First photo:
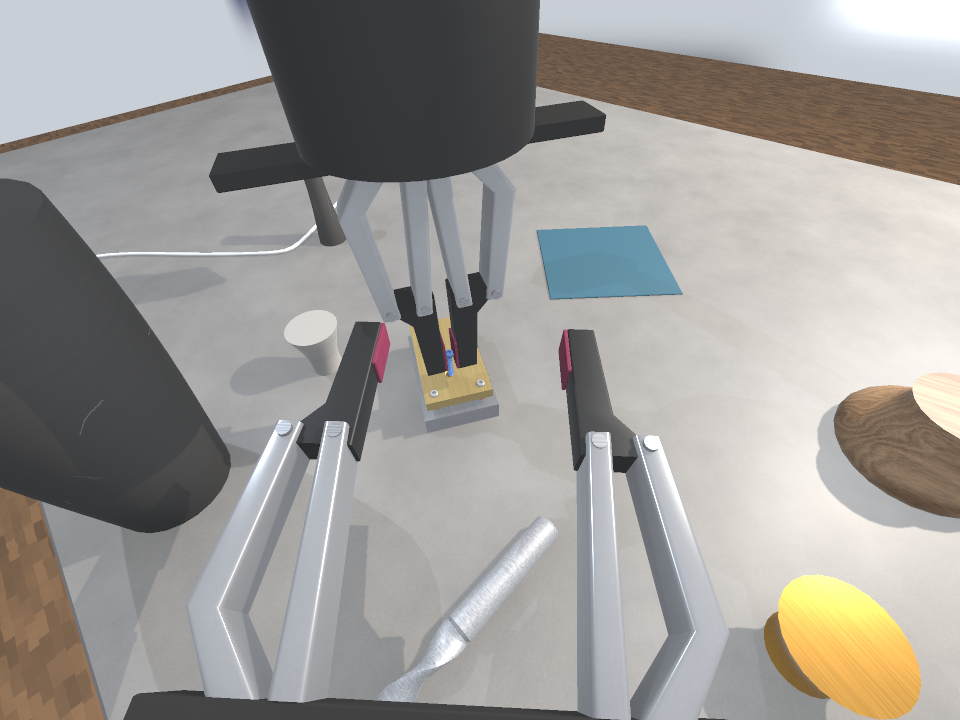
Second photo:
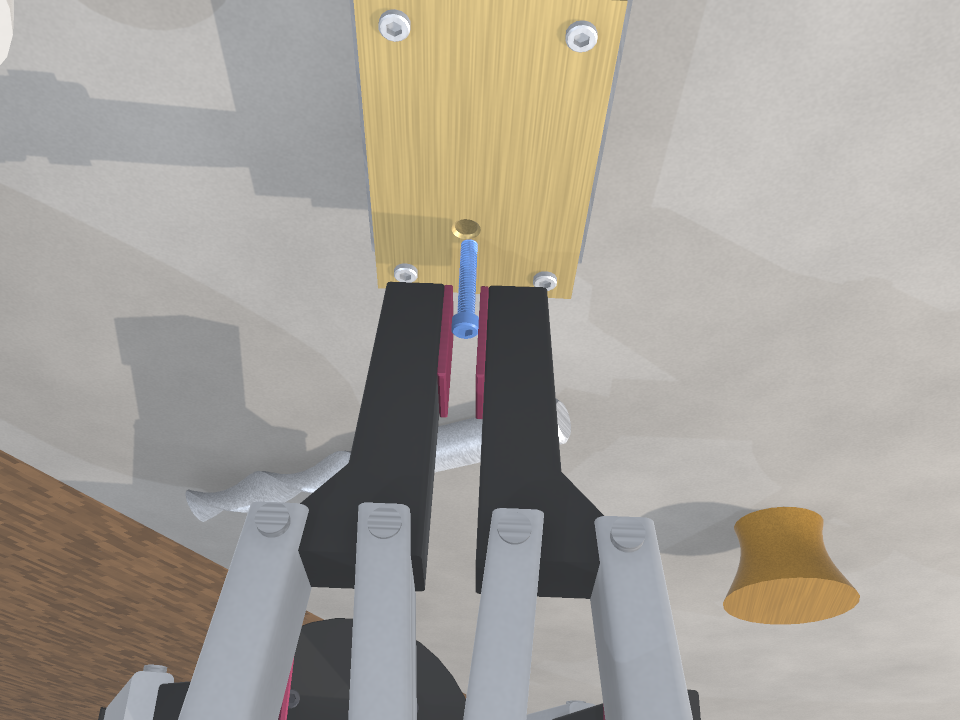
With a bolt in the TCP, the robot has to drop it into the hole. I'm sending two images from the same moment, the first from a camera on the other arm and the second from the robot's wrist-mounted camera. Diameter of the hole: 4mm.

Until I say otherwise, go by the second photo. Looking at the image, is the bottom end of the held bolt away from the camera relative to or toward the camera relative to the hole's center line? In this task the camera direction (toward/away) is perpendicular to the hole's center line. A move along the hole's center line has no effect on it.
away
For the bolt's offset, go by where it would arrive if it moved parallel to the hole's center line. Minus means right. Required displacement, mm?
0.7 mm
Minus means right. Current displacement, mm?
-0.7 mm
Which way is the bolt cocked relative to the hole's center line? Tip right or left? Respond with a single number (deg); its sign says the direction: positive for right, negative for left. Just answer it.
-1
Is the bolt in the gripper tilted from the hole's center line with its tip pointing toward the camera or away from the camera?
toward
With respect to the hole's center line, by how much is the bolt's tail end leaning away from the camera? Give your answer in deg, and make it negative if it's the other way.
3
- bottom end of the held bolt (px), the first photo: x=451, y=374
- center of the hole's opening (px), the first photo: x=449, y=373
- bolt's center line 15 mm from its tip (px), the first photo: x=449, y=356
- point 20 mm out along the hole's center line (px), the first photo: x=445, y=348
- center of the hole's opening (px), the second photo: x=466, y=229
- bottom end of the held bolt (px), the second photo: x=469, y=244
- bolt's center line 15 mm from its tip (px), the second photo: x=466, y=314
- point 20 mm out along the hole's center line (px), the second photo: x=459, y=320
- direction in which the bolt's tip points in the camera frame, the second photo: [0.03, -0.85, 0.53]
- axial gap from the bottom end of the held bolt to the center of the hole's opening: 1.5 mm
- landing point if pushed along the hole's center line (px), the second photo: x=469, y=238
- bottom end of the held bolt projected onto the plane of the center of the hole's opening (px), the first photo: x=451, y=375
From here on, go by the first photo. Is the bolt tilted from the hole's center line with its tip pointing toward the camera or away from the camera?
away
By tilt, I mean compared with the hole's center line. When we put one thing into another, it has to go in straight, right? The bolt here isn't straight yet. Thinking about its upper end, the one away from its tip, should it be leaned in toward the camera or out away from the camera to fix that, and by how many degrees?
Out away from the camera, 2 degrees.
